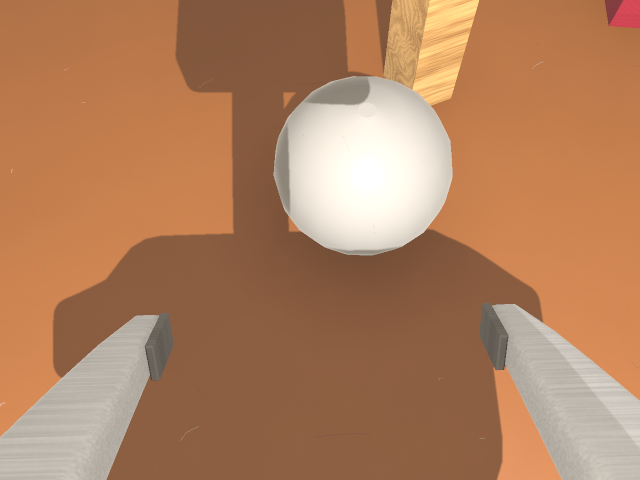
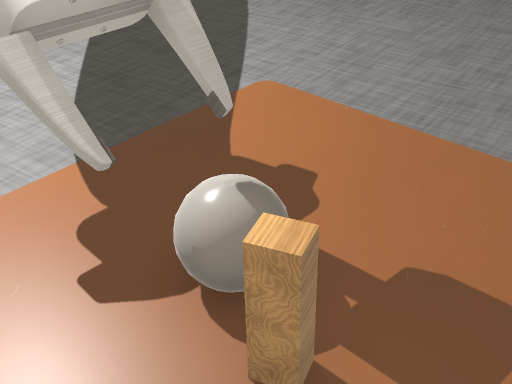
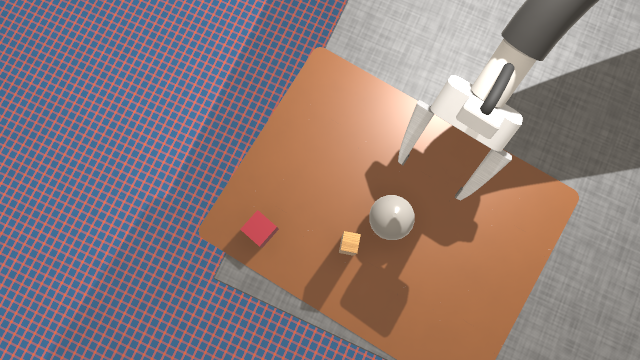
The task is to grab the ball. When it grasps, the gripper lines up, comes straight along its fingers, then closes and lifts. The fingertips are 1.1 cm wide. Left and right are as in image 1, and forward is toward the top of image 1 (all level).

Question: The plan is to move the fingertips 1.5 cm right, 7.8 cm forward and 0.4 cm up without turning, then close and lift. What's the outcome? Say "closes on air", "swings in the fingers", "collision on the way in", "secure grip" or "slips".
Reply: slips
